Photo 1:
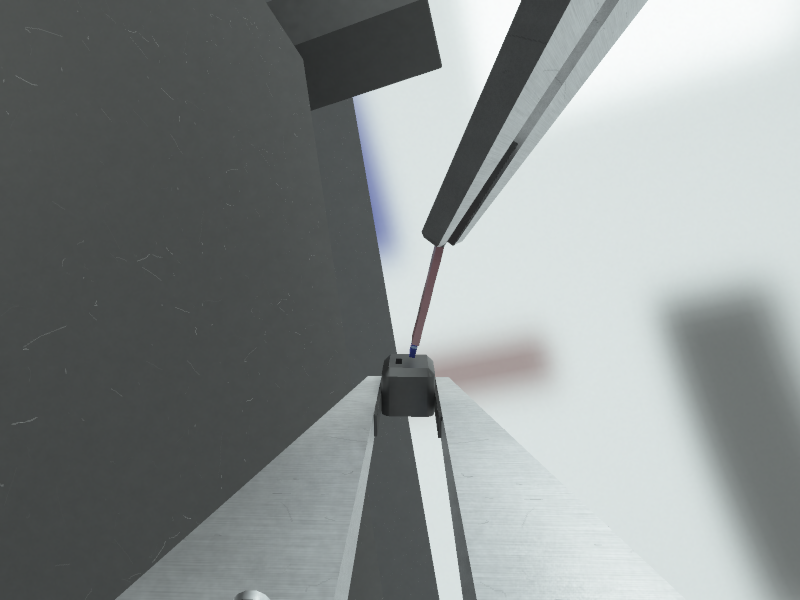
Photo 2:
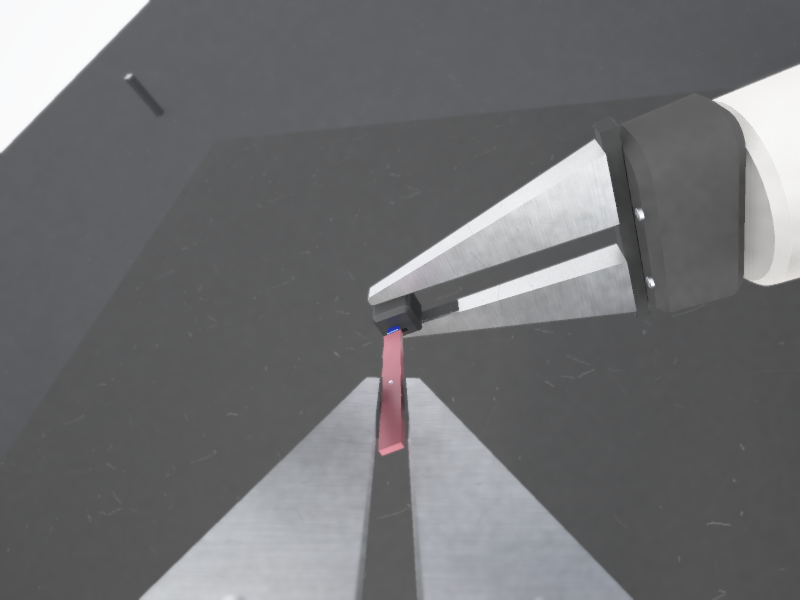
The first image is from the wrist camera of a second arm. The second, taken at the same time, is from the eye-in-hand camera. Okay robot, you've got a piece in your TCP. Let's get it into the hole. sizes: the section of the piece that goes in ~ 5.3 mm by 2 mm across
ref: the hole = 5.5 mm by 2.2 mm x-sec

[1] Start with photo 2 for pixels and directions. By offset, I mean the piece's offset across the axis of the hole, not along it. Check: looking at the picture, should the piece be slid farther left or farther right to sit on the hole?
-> Farther right
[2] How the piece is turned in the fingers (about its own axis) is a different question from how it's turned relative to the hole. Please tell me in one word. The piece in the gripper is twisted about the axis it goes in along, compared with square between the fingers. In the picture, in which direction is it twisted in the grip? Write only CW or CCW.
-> CCW
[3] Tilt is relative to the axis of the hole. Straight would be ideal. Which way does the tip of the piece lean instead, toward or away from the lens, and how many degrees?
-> Away from the lens, 14.1°
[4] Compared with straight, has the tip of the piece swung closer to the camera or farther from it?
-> farther
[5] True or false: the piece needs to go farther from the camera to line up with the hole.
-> True
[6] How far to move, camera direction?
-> 3 mm away from the camera.
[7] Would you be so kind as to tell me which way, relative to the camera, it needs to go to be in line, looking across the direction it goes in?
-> Away from the camera
